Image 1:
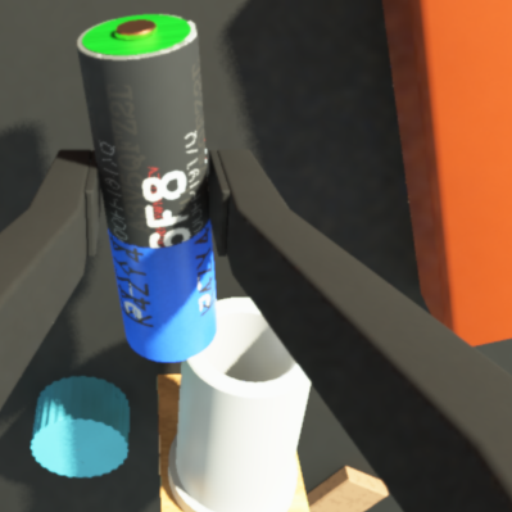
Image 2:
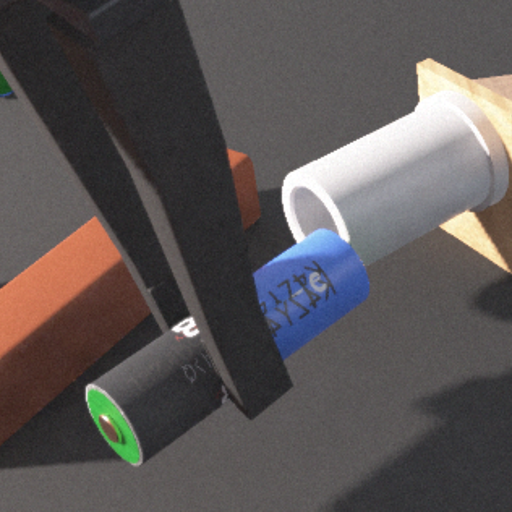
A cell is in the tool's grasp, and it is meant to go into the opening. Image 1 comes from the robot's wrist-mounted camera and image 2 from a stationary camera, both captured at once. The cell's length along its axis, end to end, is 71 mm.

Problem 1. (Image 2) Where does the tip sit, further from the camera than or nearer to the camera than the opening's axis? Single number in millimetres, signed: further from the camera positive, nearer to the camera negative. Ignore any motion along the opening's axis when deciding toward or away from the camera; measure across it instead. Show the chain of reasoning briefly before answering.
Image 2: tip at (340, 265), opening at (315, 226)
Image 1: tip at (171, 328), opening at (248, 342)
Let g be the gap along the axis, d the offset away from image 2's camera, and s the offset downward in image 2
s ≈ 11.6 mm
In image 2 it looks -1.2 mm out along the axis: 0.91 g + 0.42 d - 0.01 s = -1.2
In image 1 it looks -17.5 mm across the axis (right is positive): 0.58 d - 0.82 s = -17.5
Solving: g = 5.2 mm, d = -13.8 mm
Final answer: -13.8
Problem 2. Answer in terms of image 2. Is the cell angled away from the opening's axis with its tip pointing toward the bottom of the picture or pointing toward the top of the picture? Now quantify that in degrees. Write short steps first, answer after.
Tip at (340, 265)
50 mm back along its center line: (183, 376)
If it were straight, that would be at (168, 358)
The difference has a component of 22.1 px toward the bottom of the picture
At about 4.4 px/mm, that's 22.1 / 4.4 = 5.0 mm
Its tail end leans asin(5.0 / 50) = 6° that way, so its tip points toward the top of the picture
Final answer: Up, 6°
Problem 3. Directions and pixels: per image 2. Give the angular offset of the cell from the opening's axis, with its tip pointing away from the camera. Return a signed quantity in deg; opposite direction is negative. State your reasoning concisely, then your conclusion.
If it were straight, the cell would be seen about 65° from end-on
It's seen about 61° from end-on
Its tail end leans 65 - 61 = 4° nearer to the camera, so its tip points further from the camera
Final answer: 4
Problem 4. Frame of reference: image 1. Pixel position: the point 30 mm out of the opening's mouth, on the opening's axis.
(262, 242)
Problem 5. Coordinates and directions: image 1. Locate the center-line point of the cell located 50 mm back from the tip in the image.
(148, 135)
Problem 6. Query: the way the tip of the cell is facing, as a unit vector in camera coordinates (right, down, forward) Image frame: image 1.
[0.11, 0.83, 0.54]
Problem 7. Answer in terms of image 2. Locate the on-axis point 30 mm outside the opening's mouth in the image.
(219, 276)
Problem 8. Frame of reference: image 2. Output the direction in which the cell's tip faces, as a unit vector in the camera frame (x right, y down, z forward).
[0.73, -0.43, 0.54]
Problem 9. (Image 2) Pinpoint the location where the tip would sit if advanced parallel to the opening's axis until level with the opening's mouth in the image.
(357, 255)
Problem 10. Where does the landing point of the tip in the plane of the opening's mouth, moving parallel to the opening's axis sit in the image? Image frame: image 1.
(170, 344)
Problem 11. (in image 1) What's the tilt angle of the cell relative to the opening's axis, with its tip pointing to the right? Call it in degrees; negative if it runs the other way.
7
